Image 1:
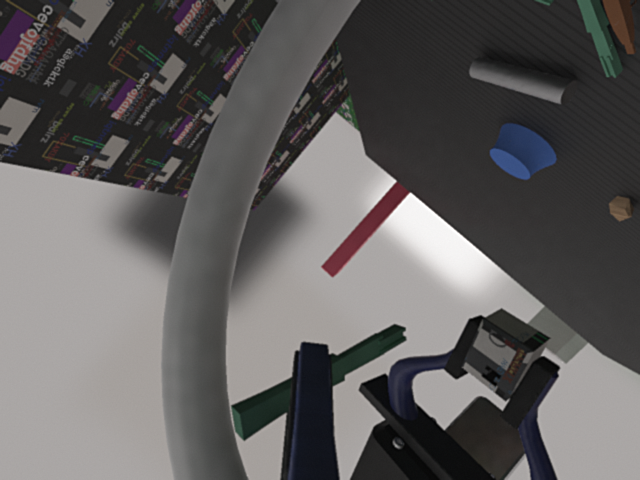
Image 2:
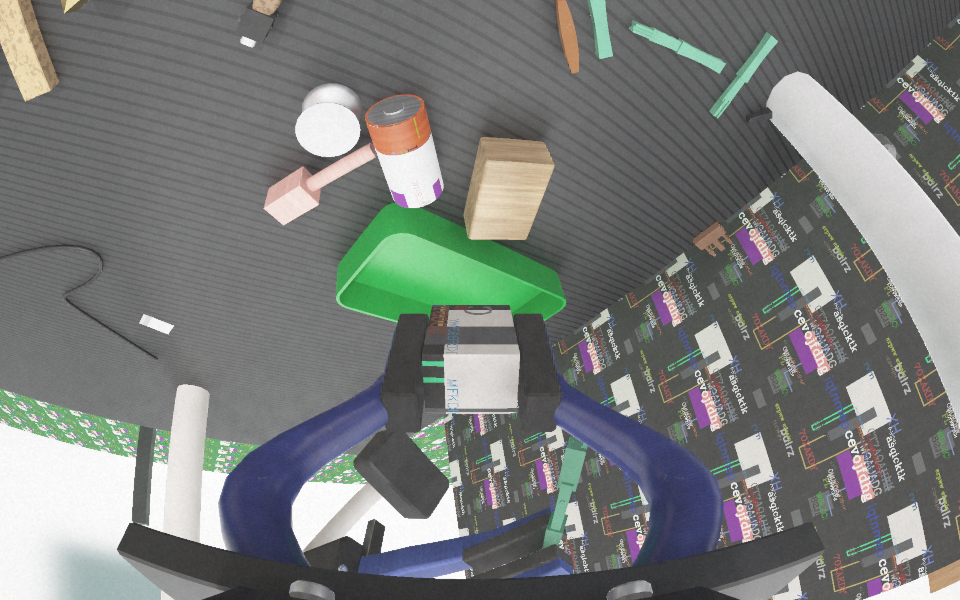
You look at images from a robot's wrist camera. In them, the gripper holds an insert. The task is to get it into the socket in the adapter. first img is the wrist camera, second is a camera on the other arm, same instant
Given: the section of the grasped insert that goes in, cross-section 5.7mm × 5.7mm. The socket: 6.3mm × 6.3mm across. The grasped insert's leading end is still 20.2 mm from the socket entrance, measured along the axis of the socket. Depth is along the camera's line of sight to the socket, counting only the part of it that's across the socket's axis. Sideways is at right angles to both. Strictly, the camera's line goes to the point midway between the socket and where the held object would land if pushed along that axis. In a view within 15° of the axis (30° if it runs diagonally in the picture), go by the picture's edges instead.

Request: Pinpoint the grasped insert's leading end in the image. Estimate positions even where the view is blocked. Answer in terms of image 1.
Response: [400, 331]

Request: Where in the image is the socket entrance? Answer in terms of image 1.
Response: [491, 375]

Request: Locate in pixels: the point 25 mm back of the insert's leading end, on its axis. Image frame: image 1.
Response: [358, 355]

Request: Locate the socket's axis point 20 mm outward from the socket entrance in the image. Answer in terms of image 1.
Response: [462, 397]

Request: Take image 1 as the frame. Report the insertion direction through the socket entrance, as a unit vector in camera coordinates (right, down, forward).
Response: [0.79, -0.17, 0.59]

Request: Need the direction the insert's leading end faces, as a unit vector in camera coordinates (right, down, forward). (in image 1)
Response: [0.77, -0.19, 0.61]

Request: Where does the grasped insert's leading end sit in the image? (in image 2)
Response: [577, 443]

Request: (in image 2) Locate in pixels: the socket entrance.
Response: [463, 399]

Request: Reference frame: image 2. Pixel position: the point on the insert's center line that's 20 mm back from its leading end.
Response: [565, 492]

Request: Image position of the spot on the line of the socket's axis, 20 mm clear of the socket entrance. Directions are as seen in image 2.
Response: [463, 460]

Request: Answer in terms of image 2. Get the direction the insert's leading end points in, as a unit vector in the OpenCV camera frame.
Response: [0.04, -0.93, -0.37]

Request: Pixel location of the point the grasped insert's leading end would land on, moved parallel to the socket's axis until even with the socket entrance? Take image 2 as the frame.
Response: [588, 383]

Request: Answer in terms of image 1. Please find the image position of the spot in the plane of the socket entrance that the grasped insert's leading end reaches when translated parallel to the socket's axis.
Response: [430, 317]

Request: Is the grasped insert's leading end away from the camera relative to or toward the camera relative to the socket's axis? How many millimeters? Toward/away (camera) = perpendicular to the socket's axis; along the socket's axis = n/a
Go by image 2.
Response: 10.7 mm away

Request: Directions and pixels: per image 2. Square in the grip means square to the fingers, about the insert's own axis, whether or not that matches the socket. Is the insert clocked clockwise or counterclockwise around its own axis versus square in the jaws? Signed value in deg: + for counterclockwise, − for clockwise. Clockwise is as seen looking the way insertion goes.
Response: 22

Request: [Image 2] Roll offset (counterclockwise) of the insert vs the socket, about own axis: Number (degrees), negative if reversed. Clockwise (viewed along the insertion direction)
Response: 22

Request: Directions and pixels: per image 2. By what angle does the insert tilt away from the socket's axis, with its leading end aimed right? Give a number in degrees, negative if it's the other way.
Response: 2

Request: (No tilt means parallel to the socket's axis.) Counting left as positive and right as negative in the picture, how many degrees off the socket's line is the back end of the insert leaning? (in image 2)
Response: 2°

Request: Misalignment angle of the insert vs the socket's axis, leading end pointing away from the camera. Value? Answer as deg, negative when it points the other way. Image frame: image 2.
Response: 1
